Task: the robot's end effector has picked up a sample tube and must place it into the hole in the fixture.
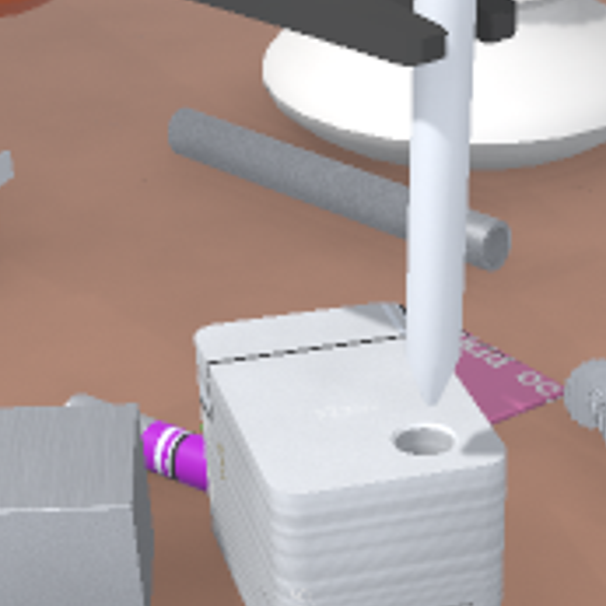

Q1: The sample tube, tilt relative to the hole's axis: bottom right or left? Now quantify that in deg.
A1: left, 1.9°
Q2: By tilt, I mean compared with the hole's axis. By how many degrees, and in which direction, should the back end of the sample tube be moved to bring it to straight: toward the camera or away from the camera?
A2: 4.8°, toward the camera
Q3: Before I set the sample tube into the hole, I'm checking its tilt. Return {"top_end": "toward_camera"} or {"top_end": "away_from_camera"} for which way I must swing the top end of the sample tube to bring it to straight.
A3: {"top_end": "toward_camera"}
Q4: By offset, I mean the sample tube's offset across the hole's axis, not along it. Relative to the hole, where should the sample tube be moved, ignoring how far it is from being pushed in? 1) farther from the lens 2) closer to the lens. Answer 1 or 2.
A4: 1
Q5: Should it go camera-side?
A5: No.
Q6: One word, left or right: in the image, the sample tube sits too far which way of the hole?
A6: right
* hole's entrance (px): (424, 438)
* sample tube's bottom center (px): (431, 402)
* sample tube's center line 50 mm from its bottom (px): (442, 75)
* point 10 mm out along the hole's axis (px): (424, 384)
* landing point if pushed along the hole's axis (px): (430, 461)
